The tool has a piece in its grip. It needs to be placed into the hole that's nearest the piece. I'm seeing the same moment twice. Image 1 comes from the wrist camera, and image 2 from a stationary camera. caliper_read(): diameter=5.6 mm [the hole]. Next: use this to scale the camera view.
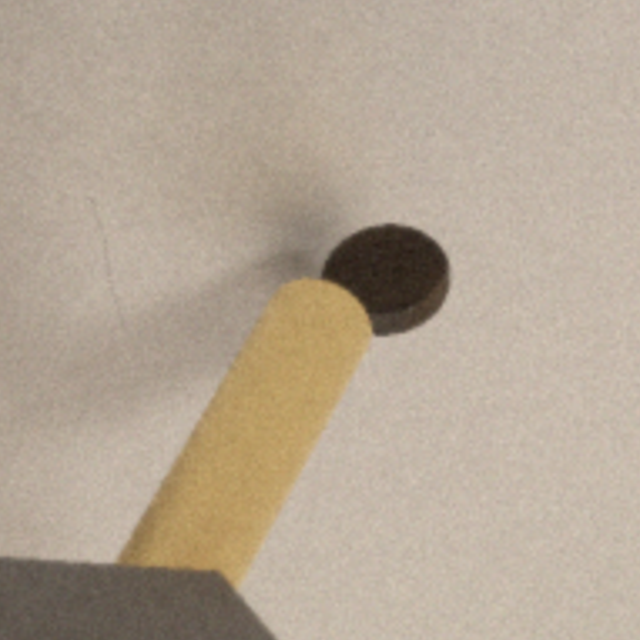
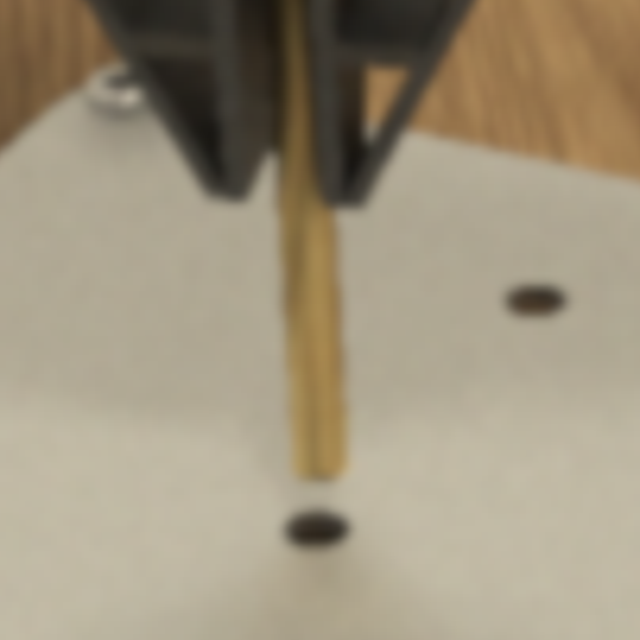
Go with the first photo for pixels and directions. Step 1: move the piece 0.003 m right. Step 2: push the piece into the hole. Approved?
Not yet. Swing the piece's tail end 19° right and 4° to the near side, pivoting on its tip. Then make that move, and slide it straight in.
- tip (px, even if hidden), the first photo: [322, 316]
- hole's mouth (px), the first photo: [385, 280]
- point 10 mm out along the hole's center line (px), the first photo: [394, 406]
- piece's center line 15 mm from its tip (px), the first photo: [200, 533]
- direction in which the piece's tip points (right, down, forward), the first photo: [0.43, -0.68, 0.60]
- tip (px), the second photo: [321, 477]
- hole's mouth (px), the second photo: [316, 529]
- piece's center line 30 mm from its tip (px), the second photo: [301, 105]
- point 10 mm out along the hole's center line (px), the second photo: [314, 424]
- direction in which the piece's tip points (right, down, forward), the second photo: [0.11, 0.92, 0.38]
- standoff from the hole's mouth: 0.003 m
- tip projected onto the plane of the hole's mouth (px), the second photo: [322, 510]
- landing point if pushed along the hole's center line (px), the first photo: [321, 279]
